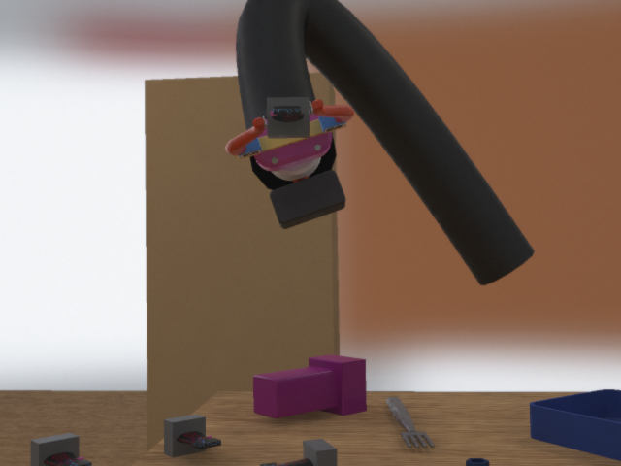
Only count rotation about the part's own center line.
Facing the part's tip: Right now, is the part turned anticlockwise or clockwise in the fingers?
clockwise
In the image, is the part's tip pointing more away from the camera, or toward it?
toward
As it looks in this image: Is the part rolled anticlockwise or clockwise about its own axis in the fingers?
clockwise
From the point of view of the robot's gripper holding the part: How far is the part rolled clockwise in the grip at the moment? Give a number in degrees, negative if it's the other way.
-16
